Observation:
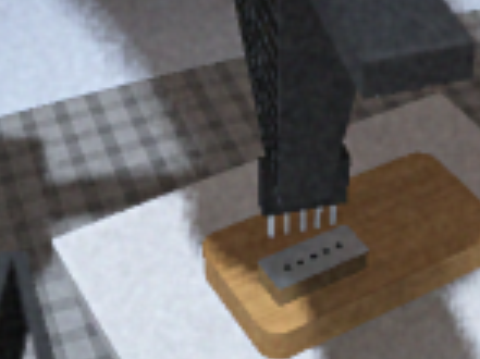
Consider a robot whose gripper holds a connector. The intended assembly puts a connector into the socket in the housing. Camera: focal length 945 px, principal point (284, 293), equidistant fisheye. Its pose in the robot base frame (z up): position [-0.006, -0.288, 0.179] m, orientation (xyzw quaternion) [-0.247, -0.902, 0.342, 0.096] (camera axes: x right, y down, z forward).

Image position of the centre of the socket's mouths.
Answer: (313, 255)
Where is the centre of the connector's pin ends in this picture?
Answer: (301, 229)
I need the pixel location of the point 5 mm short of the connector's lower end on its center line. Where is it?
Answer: (302, 213)
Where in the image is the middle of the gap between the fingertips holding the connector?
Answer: (298, 186)
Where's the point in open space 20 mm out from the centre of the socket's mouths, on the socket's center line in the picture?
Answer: (316, 191)
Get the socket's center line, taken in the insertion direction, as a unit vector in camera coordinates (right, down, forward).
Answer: [0.00, 0.66, 0.75]
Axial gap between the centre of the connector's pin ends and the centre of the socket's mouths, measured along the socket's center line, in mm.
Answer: 10.0 mm
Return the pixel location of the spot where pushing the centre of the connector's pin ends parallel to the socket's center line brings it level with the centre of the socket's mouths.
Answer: (300, 260)
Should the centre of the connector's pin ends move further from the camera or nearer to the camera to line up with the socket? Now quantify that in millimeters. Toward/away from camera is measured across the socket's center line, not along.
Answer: Further, 1.6 mm
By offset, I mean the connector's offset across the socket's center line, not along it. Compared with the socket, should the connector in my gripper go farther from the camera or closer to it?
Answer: It should go farther from the camera.
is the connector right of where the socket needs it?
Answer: no
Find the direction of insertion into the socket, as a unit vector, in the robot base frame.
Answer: [0.00, 0.00, -1.00]
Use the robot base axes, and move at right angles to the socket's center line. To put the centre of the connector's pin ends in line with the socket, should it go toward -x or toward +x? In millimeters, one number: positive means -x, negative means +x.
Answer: 3.3
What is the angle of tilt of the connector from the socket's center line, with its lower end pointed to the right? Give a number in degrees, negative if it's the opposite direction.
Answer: -0.5
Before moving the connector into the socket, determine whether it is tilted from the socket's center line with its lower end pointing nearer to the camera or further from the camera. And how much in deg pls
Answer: Further, 2.2°
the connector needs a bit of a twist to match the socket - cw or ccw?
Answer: ccw
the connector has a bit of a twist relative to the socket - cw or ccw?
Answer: cw
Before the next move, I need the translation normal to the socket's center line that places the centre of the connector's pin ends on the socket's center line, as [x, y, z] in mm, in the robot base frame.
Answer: [-3.3, 0.2, 0.0]
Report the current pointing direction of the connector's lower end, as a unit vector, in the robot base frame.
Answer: [-0.01, -0.04, -1.00]
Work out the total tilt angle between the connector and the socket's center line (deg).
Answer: 2.3°
